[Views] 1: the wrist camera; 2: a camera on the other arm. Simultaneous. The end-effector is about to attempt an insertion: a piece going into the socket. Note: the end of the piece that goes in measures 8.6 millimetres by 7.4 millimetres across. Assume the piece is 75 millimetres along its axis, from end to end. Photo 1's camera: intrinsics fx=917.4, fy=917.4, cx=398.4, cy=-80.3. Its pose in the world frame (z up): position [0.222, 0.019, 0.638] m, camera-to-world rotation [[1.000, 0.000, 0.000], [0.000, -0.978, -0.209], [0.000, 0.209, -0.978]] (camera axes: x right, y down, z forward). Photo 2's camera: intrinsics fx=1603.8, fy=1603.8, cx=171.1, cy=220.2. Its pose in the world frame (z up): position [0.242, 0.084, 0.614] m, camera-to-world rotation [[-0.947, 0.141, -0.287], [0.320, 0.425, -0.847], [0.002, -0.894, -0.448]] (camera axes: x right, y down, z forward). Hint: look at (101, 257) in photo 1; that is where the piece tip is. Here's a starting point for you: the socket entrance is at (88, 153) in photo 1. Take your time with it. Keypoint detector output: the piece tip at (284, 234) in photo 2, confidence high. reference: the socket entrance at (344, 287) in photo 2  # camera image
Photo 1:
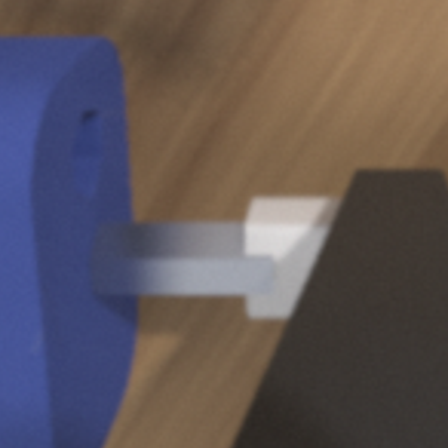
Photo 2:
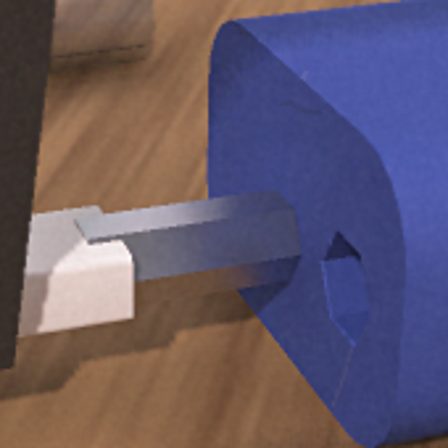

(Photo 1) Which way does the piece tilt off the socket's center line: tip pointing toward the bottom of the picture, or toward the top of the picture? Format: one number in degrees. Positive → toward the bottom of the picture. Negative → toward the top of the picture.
0
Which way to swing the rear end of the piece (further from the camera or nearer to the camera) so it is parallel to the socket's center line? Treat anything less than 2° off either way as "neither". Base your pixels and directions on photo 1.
neither
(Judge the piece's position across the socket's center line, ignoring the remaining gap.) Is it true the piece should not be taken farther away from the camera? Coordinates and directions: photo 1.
Yes
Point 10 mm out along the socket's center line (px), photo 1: (182, 153)
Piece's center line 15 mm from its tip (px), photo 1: (237, 257)
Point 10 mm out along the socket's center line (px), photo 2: (235, 305)
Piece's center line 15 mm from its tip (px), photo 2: (130, 258)
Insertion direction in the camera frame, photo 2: [0.95, -0.14, 0.29]
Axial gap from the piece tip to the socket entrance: 0 mm
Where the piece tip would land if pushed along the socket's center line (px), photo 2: (286, 234)
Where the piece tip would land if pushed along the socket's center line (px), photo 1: (100, 257)
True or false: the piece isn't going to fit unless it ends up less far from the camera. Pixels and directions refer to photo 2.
True
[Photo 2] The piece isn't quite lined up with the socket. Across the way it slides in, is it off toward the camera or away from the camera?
away
